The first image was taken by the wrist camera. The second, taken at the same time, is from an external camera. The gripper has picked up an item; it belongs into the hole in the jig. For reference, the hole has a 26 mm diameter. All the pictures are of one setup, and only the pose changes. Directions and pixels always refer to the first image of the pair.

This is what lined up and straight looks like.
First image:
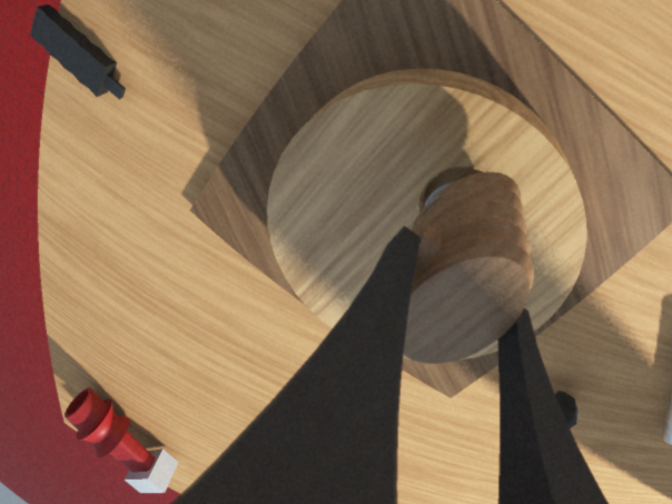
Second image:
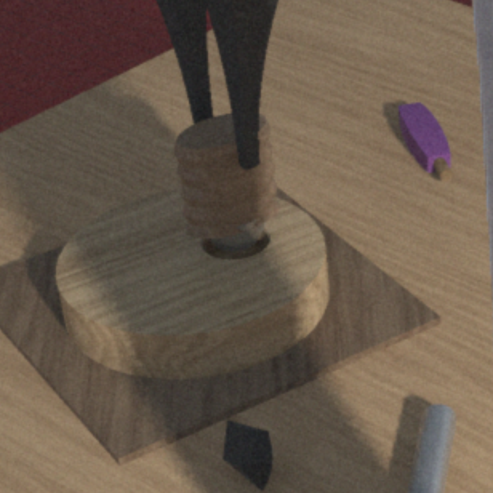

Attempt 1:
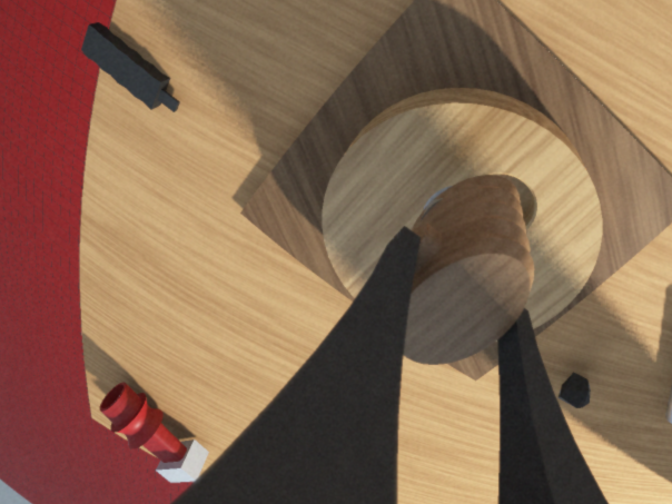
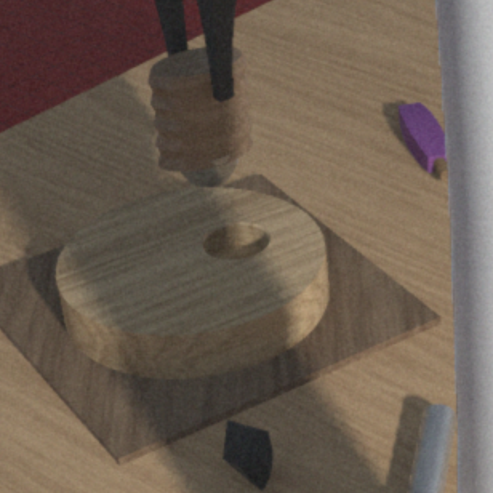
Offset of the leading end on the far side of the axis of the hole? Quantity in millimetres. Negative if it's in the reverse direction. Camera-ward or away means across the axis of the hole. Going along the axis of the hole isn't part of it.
-10.2
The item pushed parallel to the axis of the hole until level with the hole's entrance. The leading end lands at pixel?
(464, 182)
